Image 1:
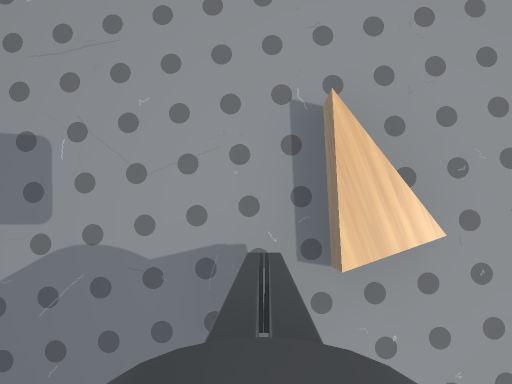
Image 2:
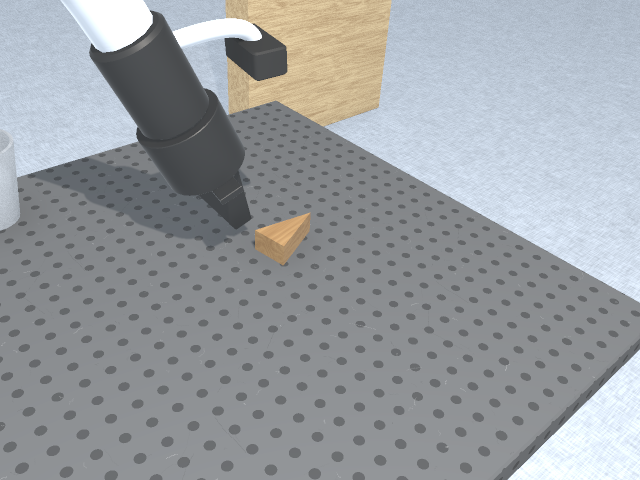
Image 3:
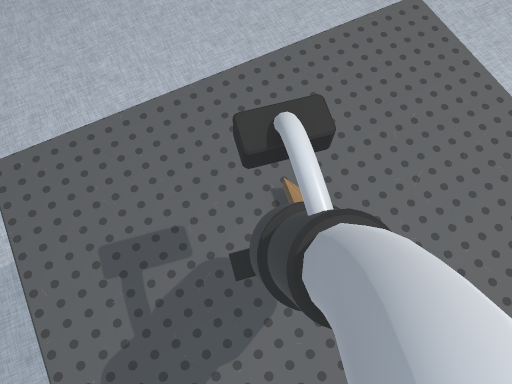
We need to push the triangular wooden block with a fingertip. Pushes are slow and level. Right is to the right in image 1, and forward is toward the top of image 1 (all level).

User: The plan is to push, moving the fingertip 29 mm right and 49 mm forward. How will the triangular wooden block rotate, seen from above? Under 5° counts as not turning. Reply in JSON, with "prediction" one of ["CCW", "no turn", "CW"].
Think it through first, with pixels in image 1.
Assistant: The push goes from (264, 275) to (349, 129).
In image 1, it goes mostly up.
The center of mass is at (365, 199).
The push's line passes left of the center of mass.
Pushing up, left of the center of mass, turns it clockwise.
Answer: {"prediction": "CW"}

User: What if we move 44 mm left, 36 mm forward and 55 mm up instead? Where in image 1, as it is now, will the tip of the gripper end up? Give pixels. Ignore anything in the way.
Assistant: (64, 137)

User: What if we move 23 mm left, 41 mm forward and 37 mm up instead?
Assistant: (176, 129)
